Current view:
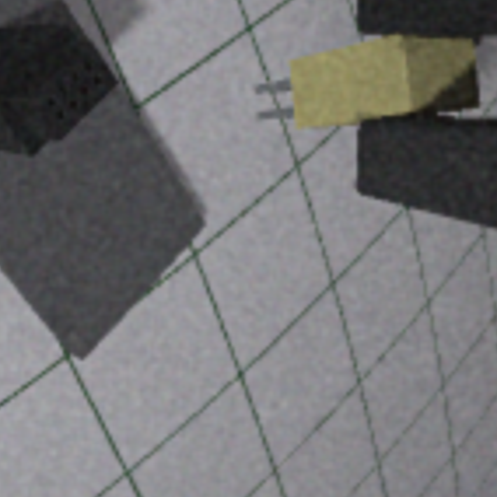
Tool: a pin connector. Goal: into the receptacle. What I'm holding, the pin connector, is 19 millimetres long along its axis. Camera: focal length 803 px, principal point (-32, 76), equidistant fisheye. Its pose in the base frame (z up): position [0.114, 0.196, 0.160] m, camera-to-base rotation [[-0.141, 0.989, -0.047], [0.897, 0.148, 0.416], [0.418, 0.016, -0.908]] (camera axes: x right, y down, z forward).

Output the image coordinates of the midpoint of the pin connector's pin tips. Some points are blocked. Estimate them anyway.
(286, 102)
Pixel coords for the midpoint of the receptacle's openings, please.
(75, 90)
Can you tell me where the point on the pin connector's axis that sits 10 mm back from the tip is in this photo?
(361, 88)
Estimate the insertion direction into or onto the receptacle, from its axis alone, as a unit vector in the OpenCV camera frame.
[-0.42, -0.02, 0.91]
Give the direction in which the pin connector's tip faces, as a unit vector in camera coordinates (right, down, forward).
[-0.37, 0.15, 0.92]
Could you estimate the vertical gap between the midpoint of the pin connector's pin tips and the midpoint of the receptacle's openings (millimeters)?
39.1
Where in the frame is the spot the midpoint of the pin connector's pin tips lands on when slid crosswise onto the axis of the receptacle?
(286, 102)
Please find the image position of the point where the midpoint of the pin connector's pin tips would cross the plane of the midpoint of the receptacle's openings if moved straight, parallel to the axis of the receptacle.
(76, 90)
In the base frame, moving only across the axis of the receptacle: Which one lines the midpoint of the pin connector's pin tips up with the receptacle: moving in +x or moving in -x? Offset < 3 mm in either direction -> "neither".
neither
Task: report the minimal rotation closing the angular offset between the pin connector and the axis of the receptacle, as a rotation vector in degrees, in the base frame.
[-4, 9, 0]
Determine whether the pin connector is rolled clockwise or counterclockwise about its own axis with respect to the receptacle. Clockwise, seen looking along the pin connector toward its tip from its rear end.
clockwise
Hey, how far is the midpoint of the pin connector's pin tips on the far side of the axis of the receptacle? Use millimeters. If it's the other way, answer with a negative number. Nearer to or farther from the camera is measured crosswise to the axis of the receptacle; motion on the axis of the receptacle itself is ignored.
0.0
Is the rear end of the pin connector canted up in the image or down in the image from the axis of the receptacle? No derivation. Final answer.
up
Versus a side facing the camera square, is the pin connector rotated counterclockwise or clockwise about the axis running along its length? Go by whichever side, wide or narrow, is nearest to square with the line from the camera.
clockwise
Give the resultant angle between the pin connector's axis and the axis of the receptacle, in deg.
10
